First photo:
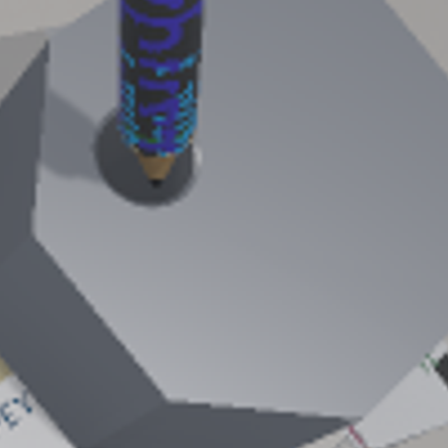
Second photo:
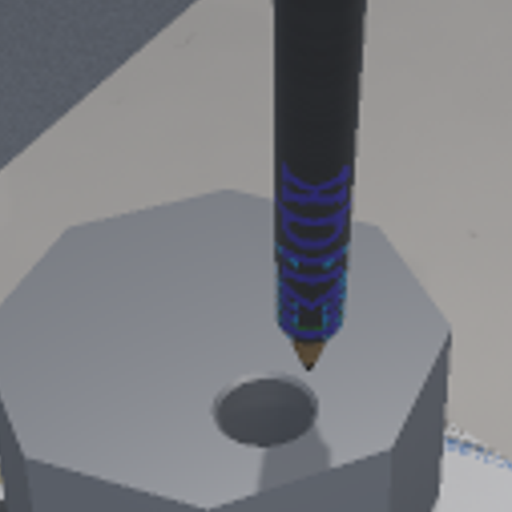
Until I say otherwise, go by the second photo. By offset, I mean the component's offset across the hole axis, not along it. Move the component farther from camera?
No
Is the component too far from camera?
Yes
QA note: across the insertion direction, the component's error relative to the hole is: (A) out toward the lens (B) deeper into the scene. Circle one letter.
B
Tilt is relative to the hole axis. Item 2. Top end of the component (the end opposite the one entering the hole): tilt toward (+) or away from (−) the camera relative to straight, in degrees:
20°
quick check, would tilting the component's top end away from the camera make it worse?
no
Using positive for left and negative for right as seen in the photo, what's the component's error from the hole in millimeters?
-6 mm
